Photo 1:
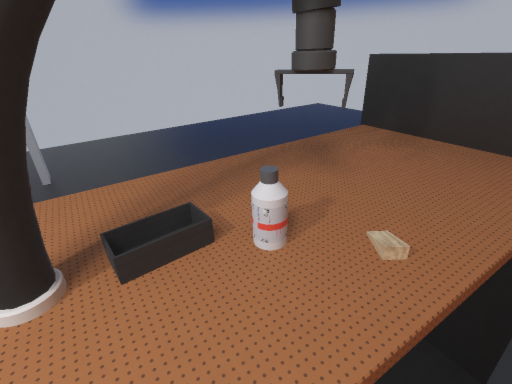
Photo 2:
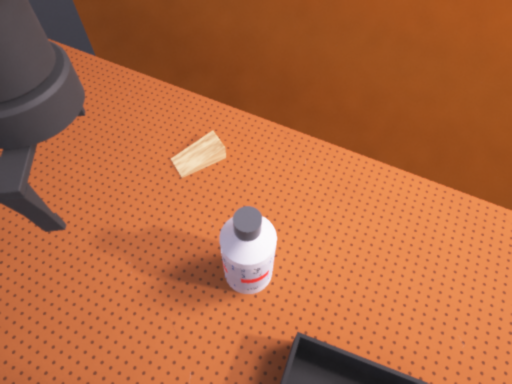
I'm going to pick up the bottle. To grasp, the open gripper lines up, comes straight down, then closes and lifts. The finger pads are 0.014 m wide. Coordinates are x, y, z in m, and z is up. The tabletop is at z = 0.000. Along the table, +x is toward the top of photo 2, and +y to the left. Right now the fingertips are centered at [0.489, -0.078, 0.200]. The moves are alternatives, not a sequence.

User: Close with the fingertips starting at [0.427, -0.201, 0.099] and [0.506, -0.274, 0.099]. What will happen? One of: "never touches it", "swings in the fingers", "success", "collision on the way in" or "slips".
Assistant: slips

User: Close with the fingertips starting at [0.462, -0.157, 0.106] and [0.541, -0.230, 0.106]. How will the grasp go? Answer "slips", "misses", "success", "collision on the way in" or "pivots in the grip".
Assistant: misses

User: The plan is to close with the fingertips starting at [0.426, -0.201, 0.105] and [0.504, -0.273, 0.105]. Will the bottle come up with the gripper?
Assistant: No.

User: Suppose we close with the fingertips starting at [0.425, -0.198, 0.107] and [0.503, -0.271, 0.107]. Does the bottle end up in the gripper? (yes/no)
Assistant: no

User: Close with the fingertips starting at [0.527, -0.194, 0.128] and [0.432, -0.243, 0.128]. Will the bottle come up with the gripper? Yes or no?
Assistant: Yes

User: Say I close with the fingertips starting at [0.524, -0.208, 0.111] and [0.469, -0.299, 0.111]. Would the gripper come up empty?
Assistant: Yes.
